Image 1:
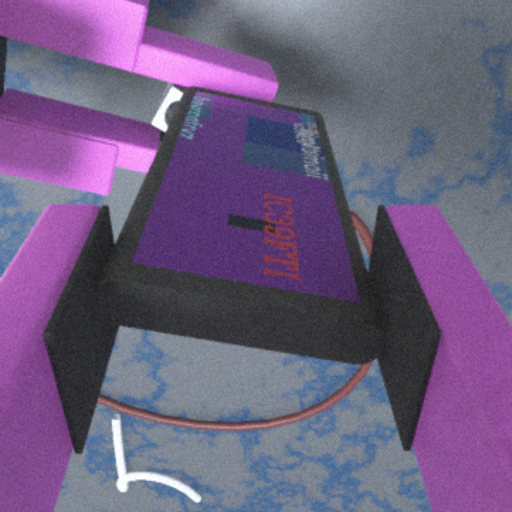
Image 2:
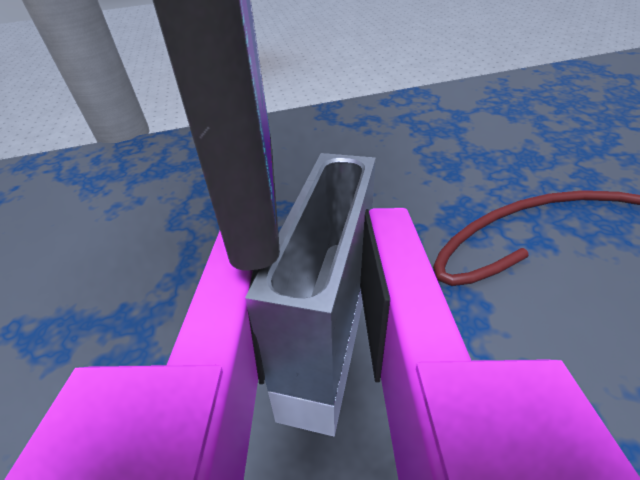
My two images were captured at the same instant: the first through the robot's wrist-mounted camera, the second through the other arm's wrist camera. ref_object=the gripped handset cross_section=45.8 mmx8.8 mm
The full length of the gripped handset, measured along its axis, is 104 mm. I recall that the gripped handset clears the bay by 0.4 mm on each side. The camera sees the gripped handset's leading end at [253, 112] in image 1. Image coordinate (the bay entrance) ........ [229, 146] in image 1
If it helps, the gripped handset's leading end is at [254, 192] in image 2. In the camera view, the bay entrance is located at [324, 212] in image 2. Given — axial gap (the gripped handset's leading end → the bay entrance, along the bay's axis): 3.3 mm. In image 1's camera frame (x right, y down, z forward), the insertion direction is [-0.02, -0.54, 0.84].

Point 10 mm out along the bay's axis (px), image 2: [323, 170]
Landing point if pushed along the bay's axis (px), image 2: [256, 205]
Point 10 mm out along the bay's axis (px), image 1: [228, 158]
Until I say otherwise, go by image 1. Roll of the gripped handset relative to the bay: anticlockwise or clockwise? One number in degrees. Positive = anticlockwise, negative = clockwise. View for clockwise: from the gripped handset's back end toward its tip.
21
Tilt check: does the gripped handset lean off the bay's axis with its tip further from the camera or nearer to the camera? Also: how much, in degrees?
1 deg further
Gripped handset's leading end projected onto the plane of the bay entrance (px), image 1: [253, 108]
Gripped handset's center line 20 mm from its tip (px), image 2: [235, 98]
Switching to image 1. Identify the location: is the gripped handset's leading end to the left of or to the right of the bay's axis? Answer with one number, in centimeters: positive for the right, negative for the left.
0.76
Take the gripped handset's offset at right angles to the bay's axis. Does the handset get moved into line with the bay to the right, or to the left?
left
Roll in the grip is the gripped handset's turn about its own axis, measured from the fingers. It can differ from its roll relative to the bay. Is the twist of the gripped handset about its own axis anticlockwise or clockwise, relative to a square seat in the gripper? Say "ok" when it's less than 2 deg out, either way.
Clockwise
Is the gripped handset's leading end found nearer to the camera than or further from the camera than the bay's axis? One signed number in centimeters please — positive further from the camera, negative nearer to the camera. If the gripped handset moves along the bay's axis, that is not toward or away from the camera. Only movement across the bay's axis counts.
-1.30
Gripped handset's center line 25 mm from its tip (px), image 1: [251, 140]
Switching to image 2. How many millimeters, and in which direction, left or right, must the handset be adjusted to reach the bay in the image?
14.2 mm, right
